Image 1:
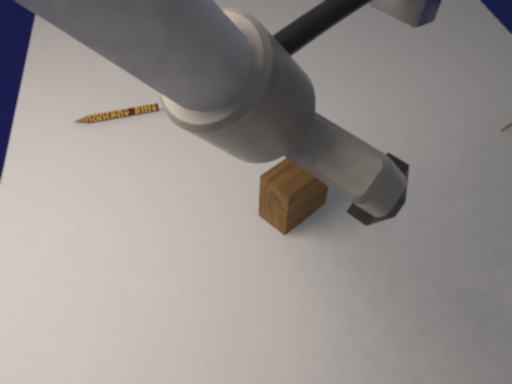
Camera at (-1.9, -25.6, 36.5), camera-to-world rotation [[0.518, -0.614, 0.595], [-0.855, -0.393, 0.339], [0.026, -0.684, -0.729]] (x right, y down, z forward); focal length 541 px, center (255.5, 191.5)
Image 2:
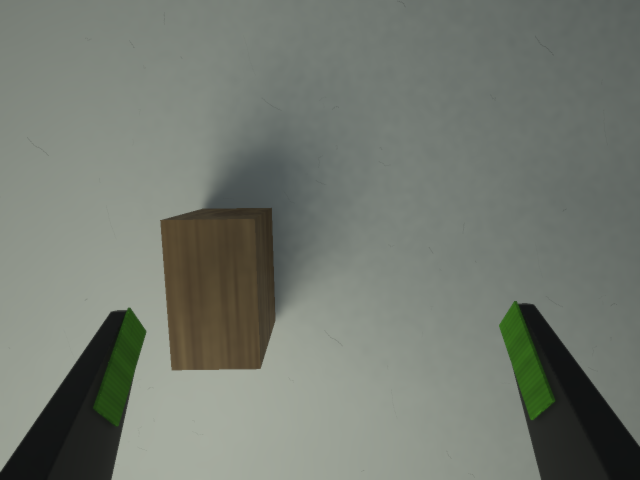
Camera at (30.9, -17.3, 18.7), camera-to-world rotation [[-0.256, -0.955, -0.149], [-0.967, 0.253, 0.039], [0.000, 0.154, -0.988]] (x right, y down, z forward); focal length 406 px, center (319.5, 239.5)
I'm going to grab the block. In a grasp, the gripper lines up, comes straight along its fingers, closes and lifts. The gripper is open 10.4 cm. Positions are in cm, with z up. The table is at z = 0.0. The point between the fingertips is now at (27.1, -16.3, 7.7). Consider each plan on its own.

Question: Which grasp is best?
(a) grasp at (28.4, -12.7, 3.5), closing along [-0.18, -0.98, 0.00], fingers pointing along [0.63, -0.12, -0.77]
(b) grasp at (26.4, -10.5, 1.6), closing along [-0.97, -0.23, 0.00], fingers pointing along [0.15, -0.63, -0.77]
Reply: (a)

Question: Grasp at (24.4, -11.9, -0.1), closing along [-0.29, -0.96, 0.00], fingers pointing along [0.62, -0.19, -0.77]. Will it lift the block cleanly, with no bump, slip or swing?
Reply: No.

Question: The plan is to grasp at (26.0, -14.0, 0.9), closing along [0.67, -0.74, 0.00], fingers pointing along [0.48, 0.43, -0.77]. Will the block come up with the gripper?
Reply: No.

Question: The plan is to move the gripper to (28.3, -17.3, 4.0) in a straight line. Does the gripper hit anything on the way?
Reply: Yes

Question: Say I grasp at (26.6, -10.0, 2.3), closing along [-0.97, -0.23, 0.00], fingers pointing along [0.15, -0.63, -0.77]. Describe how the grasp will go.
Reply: A finger catches its edge, and pushes it aside.

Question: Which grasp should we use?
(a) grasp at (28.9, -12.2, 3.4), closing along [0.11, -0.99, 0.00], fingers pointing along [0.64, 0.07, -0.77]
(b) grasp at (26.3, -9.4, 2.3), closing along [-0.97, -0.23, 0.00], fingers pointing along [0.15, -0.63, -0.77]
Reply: (a)

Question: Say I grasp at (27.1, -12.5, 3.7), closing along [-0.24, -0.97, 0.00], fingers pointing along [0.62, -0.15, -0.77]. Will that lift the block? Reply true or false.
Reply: true

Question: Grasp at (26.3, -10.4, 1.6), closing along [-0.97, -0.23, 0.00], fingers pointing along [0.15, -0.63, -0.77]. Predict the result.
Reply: It slips out as the fingers close.

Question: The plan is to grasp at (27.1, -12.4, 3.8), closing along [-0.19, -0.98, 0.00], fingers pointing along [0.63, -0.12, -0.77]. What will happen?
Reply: It's held firmly, and lifts cleanly.

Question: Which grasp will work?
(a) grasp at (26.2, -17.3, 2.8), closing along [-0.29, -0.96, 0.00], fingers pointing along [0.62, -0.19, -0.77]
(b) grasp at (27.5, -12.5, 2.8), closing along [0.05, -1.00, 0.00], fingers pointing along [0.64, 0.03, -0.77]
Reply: (b)
